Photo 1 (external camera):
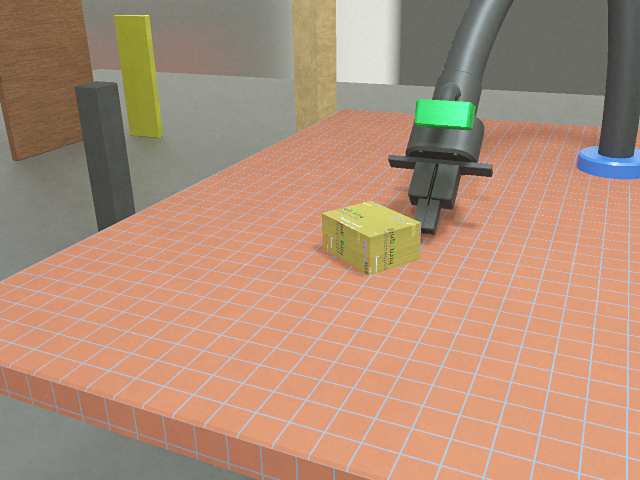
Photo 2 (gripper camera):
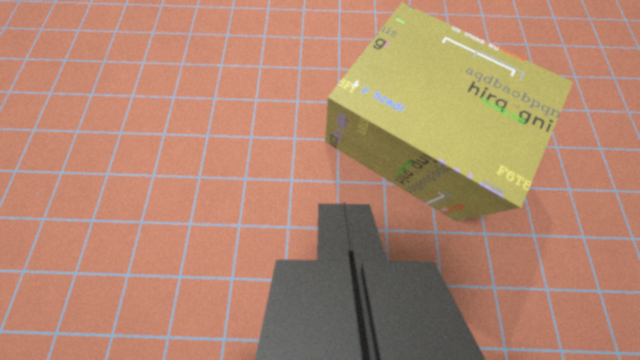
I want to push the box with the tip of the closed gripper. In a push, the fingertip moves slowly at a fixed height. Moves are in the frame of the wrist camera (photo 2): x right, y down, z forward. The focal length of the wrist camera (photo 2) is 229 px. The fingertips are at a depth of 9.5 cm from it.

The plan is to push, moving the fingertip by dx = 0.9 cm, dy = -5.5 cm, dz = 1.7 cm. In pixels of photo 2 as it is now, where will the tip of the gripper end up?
(357, 97)

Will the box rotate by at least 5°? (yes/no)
yes

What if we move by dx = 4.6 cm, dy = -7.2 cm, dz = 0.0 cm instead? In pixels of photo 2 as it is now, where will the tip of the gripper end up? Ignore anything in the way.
(454, 40)
